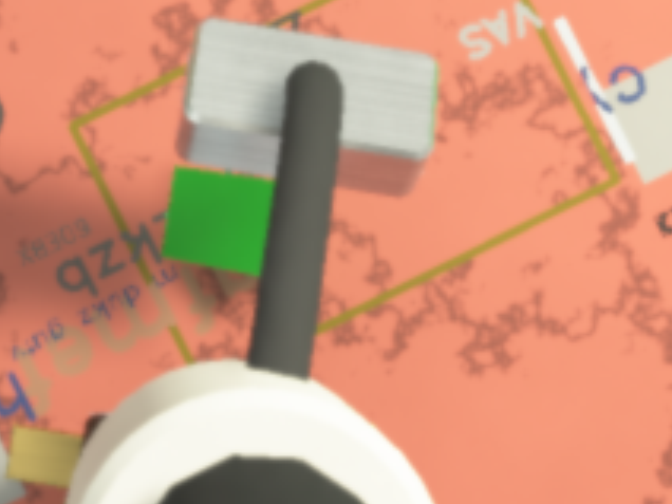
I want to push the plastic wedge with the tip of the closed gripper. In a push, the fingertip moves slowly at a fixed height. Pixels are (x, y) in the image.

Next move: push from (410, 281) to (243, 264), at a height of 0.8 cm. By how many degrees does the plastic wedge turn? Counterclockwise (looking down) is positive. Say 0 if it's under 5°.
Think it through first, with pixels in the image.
In the image, it goes mostly left.
The center of mass is at (245, 223).
The push's line passes below the center of mass.
Pushing left, below the center of mass, turns it clockwise.
Answer: -53
